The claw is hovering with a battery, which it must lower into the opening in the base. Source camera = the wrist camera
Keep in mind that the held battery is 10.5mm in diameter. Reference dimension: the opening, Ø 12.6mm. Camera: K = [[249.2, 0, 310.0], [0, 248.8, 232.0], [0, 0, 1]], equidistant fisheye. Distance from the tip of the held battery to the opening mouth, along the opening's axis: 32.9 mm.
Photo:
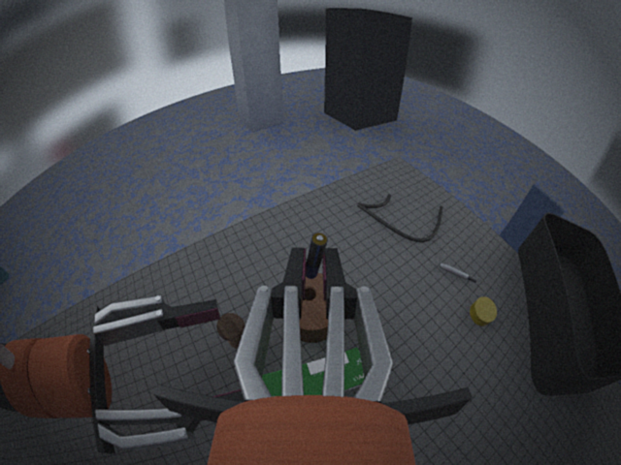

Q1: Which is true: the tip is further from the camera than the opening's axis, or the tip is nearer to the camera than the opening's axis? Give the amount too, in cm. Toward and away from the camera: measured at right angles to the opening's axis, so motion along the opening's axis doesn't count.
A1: 0.1 cm further

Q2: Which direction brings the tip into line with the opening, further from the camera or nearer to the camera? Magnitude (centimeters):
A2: 0.1 cm nearer
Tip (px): (310, 273)
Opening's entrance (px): (309, 293)
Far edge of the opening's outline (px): (309, 287)
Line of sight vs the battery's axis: 30 deg
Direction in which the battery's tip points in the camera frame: [-0.13, 0.62, 0.77]
